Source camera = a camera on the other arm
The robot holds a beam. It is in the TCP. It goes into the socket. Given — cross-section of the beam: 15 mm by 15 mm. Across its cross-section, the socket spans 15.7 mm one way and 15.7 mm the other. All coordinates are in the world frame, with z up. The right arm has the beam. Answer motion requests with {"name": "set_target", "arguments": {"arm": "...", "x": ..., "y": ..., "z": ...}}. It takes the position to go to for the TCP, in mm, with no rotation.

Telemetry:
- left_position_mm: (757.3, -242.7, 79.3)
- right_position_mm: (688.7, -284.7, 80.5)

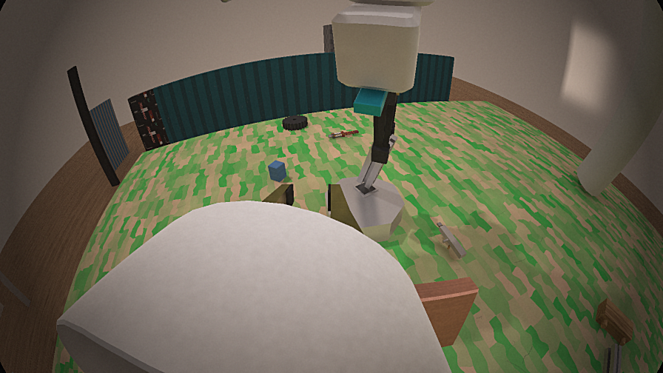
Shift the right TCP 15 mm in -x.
{"name": "set_target", "arguments": {"arm": "right", "x": 673.7, "y": -284.7, "z": 80.5}}
